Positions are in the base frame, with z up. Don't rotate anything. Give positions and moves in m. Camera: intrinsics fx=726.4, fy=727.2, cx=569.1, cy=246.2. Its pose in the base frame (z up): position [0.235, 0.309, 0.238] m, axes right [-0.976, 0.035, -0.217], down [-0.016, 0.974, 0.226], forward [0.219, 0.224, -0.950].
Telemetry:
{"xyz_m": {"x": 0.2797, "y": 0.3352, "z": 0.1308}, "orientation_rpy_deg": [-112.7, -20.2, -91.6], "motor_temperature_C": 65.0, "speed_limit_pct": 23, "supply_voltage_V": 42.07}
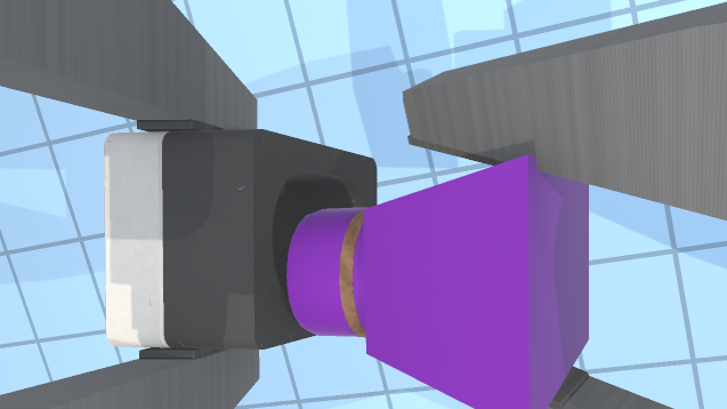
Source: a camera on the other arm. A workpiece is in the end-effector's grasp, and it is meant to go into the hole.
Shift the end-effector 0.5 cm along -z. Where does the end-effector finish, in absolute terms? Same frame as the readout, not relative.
{"x": 0.2797, "y": 0.3352, "z": 0.1258}
